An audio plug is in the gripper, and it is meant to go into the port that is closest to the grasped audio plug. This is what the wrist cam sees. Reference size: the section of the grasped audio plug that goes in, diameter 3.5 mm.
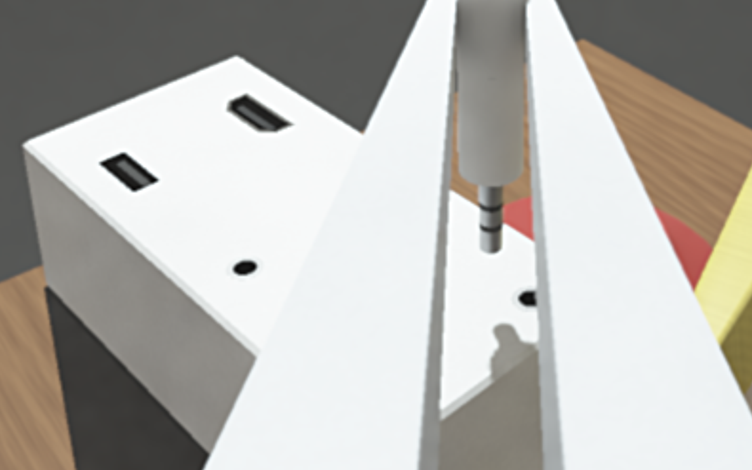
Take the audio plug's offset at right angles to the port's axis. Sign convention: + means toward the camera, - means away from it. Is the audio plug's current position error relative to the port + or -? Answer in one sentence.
The error is +.
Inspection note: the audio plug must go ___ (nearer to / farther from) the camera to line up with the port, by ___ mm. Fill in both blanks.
Farther from, 2 mm
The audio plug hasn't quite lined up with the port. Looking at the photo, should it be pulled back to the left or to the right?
It should be pulled back to the right.
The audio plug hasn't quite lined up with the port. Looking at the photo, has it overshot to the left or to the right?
It has overshot to the left.
